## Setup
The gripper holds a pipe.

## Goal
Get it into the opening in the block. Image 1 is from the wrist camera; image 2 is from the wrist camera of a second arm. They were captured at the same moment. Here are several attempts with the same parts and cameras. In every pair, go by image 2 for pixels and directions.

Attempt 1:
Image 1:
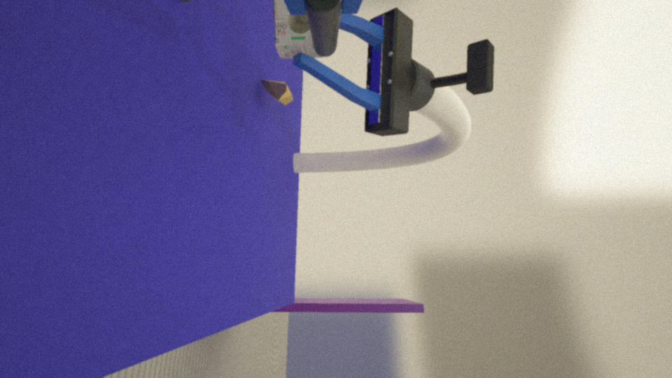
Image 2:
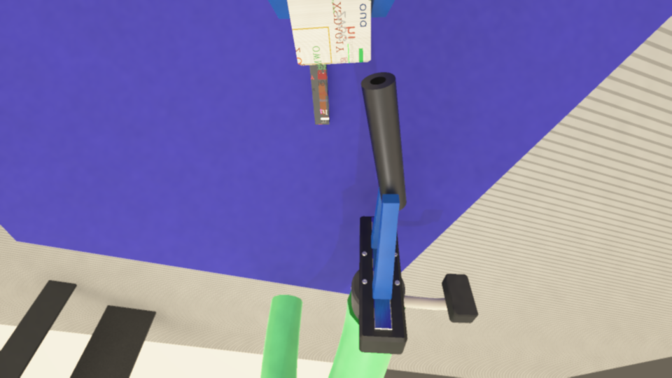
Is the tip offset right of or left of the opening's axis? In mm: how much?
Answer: 23.5 mm right

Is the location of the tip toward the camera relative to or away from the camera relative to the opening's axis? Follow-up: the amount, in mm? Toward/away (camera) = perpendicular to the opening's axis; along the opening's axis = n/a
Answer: 21.9 mm toward

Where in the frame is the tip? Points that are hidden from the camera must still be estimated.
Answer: [378, 80]

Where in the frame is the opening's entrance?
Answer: [338, 51]

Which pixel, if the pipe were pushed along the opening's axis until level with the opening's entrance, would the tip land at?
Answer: [378, 64]

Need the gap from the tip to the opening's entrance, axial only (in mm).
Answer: 9.8

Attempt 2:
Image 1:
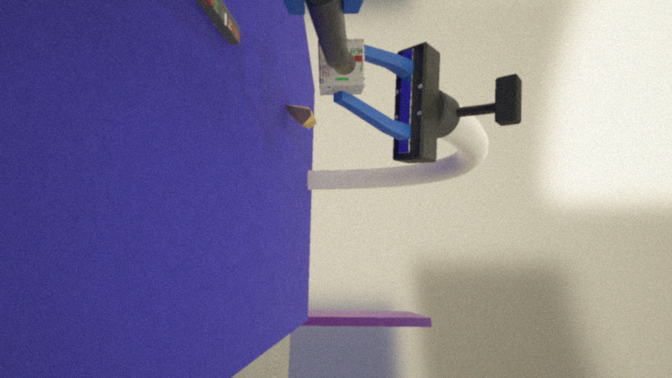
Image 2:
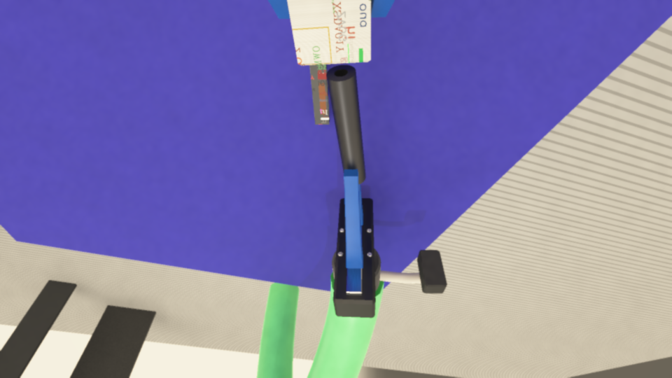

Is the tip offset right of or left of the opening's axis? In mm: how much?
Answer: 0.9 mm right

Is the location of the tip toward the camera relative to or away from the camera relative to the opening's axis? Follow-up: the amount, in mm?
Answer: 7.3 mm away

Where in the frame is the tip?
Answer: [340, 72]

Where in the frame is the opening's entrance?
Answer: [338, 51]

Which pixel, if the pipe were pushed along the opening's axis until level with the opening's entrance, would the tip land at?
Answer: [339, 46]

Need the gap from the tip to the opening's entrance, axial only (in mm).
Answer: 17.3

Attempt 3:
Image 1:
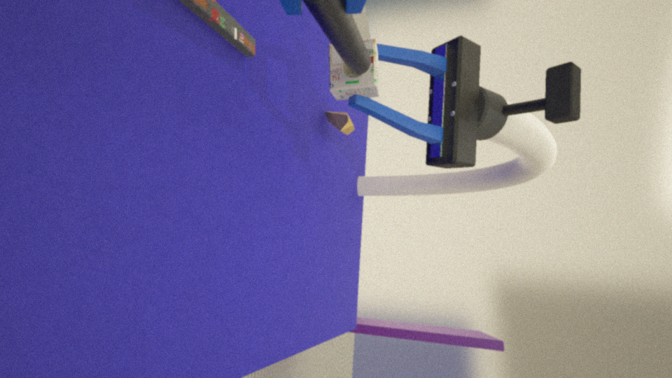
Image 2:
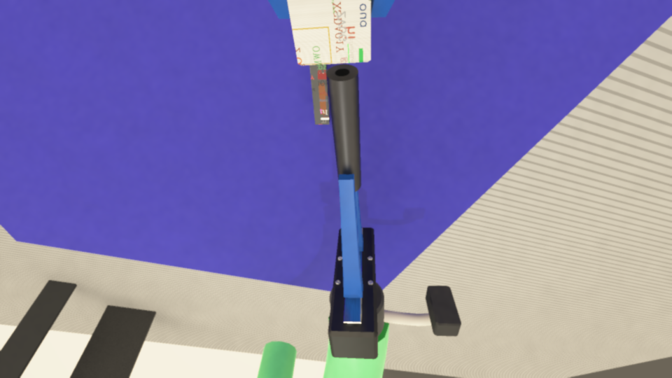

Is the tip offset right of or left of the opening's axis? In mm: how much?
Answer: 1.7 mm right

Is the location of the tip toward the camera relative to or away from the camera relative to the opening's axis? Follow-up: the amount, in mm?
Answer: 5.7 mm toward

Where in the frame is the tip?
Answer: [342, 72]

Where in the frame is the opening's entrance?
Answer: [338, 51]

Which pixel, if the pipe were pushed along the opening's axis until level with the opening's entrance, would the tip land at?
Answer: [341, 54]

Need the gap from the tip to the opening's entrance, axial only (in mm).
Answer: 11.0
